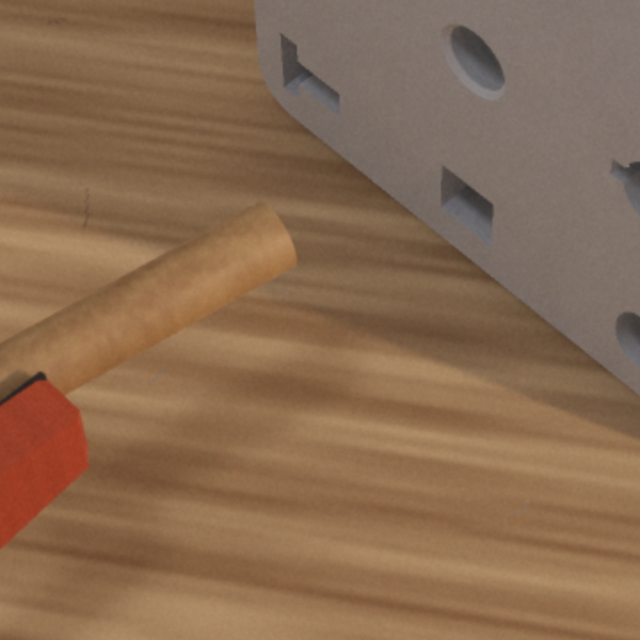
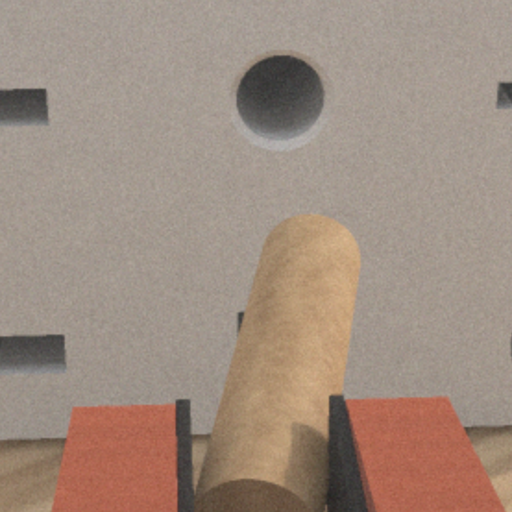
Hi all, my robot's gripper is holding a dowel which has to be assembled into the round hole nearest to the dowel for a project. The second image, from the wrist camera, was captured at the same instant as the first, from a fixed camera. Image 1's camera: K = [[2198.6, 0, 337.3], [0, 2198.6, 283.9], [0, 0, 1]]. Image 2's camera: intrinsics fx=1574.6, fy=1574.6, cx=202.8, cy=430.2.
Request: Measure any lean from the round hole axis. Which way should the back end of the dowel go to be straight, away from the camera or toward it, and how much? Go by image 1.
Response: Toward the camera, 5 degrees.
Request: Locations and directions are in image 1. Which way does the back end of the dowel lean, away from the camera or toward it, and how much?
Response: Away from the camera, 5 degrees.
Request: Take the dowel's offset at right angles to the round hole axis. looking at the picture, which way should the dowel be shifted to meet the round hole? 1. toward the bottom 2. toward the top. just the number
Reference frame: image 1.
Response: 2
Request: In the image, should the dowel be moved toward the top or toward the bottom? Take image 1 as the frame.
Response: Top
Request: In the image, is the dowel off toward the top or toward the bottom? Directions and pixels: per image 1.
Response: Bottom
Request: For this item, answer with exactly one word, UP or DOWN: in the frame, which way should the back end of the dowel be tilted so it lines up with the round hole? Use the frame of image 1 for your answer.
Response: DOWN
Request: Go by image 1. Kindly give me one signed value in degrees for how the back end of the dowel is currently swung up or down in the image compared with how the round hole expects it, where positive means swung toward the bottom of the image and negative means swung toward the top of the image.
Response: -8°
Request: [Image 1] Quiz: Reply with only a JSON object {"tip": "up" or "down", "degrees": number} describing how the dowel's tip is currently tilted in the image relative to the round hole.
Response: {"tip": "down", "degrees": 8}
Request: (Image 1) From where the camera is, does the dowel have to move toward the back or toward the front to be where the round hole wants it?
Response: front
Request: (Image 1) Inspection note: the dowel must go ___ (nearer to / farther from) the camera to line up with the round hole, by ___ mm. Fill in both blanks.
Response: Nearer to, 2.6 mm
